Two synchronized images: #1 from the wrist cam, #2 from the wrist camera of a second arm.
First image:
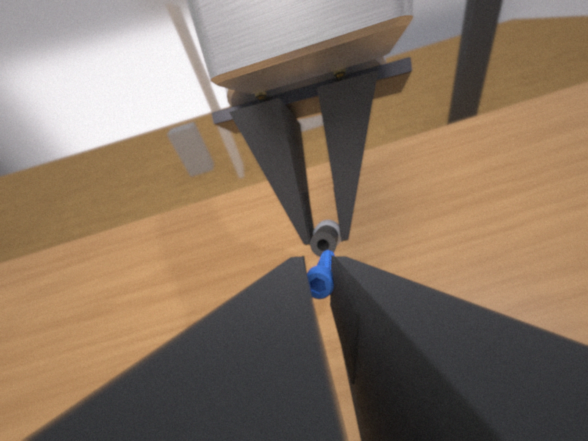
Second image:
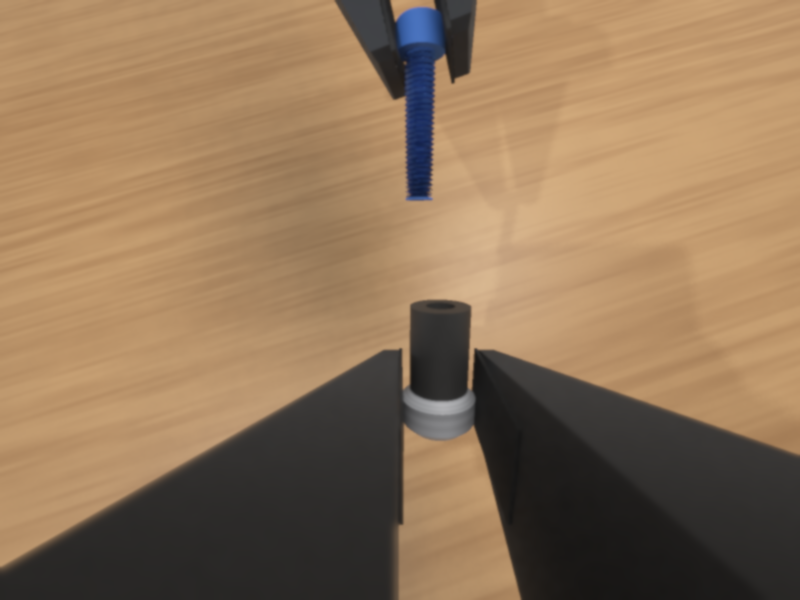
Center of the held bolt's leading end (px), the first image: (328, 256)
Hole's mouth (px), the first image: (323, 245)
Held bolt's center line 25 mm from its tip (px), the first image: (318, 283)
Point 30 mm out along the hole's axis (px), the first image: (311, 269)
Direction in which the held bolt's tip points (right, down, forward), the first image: [0.23, -0.13, 0.96]
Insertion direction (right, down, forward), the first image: [0.23, -0.17, 0.96]
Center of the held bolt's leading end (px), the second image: (419, 200)
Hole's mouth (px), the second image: (440, 305)
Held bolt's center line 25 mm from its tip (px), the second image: (420, 33)
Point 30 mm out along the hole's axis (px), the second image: (445, 133)
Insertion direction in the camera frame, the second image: [0.00, 0.98, 0.22]
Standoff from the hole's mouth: 19.0 mm
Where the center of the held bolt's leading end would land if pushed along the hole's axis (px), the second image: (417, 306)
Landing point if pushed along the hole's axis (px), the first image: (332, 243)
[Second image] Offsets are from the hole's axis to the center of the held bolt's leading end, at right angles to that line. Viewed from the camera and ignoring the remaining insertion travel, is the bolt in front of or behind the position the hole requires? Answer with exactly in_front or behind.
in_front
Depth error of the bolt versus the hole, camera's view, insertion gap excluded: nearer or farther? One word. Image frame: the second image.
nearer
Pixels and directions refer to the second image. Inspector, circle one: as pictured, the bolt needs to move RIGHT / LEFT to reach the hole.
Right
